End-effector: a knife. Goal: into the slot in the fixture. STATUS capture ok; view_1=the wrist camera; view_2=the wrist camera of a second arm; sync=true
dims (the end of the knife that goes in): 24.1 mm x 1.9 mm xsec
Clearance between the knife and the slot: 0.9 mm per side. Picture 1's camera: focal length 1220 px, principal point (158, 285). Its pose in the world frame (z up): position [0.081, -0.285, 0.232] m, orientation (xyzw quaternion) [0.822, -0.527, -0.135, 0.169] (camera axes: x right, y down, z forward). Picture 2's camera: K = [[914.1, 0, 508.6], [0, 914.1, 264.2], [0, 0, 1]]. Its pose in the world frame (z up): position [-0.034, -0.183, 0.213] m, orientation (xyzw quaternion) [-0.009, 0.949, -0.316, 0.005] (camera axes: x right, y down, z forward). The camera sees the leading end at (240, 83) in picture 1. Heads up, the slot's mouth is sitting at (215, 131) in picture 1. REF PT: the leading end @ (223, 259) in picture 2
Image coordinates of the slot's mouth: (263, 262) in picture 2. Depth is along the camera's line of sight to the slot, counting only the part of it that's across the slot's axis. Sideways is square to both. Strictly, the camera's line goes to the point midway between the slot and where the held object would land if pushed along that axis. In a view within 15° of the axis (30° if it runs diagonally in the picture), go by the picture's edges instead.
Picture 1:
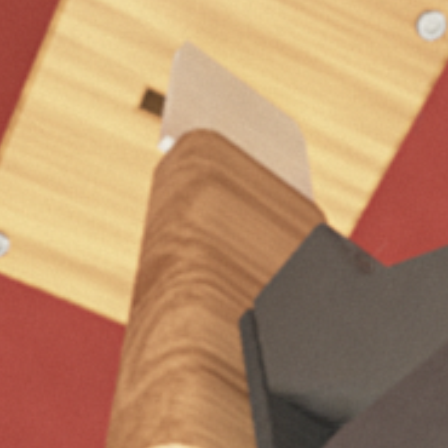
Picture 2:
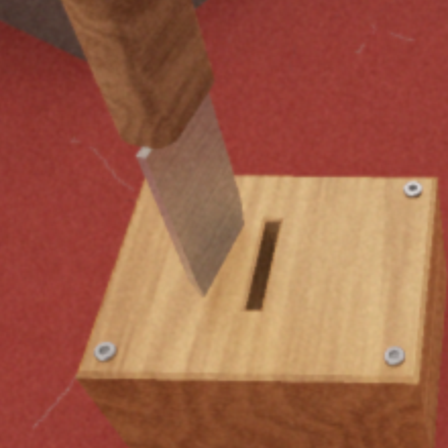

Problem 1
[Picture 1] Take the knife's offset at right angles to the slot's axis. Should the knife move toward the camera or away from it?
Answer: away
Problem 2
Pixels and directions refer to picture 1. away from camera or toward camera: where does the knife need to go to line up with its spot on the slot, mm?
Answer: away from camera, 8.1 mm
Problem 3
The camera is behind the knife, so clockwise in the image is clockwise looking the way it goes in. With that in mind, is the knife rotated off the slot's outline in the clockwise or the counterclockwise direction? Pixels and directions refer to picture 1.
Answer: It's rotated off in the clockwise direction.
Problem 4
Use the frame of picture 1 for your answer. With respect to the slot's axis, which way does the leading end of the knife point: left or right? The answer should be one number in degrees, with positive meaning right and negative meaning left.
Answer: 1
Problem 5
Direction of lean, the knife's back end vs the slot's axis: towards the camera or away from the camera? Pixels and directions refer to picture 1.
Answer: Away
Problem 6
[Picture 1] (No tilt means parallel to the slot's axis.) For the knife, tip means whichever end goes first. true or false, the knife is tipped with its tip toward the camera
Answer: true
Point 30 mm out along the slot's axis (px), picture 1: (215, 198)
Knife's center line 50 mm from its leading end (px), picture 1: (240, 209)
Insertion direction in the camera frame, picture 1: [0.04, -0.42, 0.91]
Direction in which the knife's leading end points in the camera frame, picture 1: [0.06, -0.45, 0.89]
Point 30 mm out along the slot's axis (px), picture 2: (231, 175)
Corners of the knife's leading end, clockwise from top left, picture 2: (240, 224), (244, 224), (204, 297), (200, 296)
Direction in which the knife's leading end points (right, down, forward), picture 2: [-0.04, 0.60, 0.80]
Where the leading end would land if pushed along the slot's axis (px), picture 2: (224, 261)
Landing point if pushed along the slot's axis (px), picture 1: (240, 81)
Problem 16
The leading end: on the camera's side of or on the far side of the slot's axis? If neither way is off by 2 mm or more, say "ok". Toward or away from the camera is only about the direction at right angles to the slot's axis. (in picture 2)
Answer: Far side
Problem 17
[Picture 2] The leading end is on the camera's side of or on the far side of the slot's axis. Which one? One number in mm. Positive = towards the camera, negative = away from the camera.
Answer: -4.2
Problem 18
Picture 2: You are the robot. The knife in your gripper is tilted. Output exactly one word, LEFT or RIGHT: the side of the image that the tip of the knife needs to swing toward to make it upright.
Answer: RIGHT
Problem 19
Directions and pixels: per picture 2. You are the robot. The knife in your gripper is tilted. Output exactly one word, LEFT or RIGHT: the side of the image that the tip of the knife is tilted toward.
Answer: LEFT
